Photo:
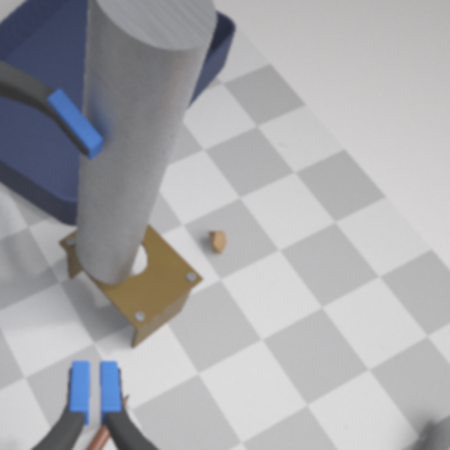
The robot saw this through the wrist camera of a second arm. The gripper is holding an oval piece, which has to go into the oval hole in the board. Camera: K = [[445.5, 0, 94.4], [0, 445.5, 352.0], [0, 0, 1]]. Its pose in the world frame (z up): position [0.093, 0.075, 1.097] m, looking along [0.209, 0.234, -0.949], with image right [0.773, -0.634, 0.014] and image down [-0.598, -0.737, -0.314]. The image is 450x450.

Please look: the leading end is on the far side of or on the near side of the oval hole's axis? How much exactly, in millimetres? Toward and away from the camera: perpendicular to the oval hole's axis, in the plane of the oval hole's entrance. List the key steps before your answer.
Leading end at (104, 255), oval hole at (119, 249)
Gap along the axis ≈ 10.5 mm
Pushed straight in, it lands at (103, 264)
Its miss has a component of 16.5 px to the near side
Scale that way ≈ 1.47 px/mm
Offset = 16.5 / 1.47 = 11.2 mm
Answer: 11.2 mm to the near side
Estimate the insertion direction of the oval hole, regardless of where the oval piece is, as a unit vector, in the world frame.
[0.00, 0.00, -1.00]
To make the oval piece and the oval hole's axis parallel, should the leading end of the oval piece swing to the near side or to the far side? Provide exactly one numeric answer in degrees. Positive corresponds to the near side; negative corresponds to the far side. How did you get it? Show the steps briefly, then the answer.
If it were straight, the oval piece would be seen about 31° from end-on
It's seen about 27° from end-on
Its top leans 31 - 27 = 4° to the near side, so its leading end points to the far side
Answer: 4
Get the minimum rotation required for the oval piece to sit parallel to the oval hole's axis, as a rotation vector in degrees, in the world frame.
[-5, 0, 0]
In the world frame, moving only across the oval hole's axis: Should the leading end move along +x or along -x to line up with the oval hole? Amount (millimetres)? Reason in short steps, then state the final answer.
Move right ≈ 9.0 mm, along [0.71, -0.71, 0.00]
Move to the far side ≈ 11.2 mm, along [0.71, 0.71, 0.00]
x: 9.0 × 0.71 + 11.2 × 0.71 = 14.3 mm
Answer: 14.3 mm +x
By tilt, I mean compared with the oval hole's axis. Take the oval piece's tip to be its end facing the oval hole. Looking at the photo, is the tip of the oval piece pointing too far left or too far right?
It's pointing too far left.
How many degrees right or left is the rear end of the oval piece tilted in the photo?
3° right.
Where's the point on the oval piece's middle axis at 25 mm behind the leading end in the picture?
(108, 233)
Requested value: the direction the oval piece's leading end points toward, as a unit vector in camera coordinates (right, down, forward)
[-0.07, 0.25, 0.97]
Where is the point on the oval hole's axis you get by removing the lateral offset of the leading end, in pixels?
(121, 240)
